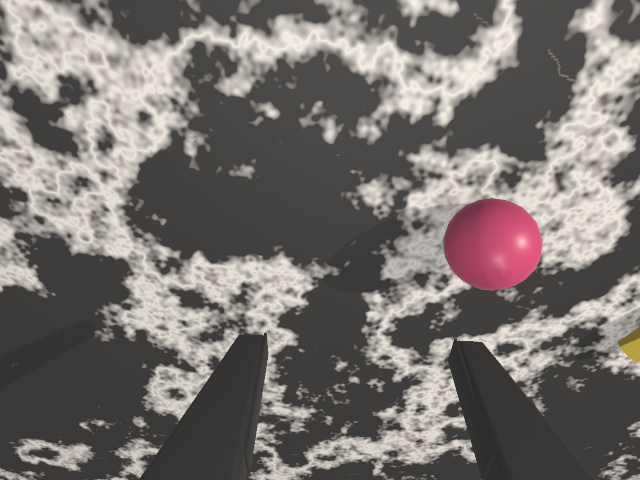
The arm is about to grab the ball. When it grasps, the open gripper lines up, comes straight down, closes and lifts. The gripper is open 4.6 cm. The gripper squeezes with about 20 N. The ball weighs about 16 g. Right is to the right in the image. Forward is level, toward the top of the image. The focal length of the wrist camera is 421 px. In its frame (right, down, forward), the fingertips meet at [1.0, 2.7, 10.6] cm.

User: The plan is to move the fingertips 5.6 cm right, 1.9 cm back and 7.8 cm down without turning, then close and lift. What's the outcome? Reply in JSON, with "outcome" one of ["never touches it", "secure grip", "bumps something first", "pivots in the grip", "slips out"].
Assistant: {"outcome": "secure grip"}

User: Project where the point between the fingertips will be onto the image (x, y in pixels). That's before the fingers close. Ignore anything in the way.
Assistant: [477, 237]

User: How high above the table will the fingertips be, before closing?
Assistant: 1.0 cm

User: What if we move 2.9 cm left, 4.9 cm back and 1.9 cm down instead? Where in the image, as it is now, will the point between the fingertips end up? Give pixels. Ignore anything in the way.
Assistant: [267, 398]
